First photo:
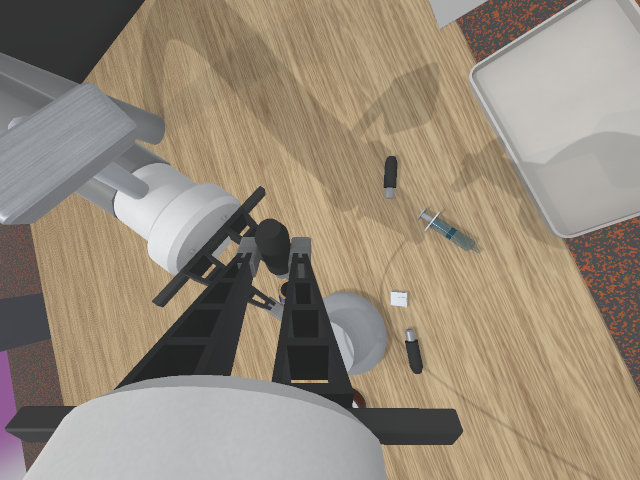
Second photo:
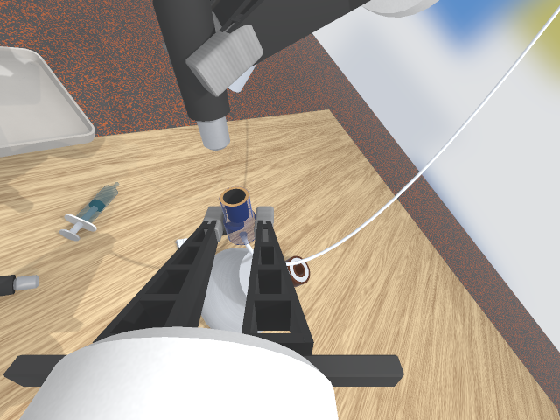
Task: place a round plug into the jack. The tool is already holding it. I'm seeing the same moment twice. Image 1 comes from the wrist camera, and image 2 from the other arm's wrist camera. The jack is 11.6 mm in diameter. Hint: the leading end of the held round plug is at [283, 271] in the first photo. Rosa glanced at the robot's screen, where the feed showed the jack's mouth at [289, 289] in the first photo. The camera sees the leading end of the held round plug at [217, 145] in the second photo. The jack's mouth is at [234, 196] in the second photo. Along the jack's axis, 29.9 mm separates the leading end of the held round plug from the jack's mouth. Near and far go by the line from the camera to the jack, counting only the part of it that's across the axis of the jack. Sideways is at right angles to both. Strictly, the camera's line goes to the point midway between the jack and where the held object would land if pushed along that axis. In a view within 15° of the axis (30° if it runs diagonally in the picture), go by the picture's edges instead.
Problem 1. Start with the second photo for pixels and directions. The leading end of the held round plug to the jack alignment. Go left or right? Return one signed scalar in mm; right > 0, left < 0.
1.9
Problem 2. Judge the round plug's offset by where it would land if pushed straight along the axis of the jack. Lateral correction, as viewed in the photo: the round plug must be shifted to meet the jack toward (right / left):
Right
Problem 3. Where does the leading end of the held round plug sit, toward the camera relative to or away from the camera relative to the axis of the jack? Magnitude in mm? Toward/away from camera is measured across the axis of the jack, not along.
toward, 1.1 mm
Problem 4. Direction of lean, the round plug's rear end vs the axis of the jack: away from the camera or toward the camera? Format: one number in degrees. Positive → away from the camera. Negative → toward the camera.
0
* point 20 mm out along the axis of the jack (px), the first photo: [285, 280]
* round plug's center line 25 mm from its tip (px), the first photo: [277, 254]
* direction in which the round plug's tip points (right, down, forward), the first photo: [0.00, 0.46, 0.89]
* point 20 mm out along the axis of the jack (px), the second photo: [226, 163]
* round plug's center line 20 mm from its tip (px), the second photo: [205, 95]
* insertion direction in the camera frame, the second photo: [0.03, 0.70, 0.72]
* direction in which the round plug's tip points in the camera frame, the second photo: [0.04, 0.70, 0.72]
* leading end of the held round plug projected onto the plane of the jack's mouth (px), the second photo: [230, 198]
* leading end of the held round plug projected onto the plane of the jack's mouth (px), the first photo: [288, 286]
